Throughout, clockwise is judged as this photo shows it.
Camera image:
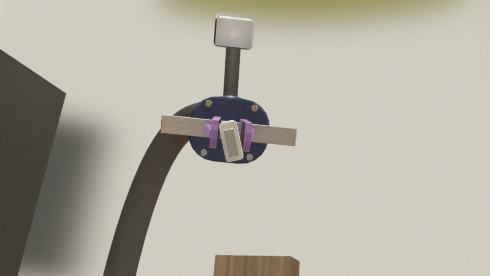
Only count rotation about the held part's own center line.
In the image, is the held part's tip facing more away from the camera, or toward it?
toward

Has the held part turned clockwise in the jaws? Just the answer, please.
no
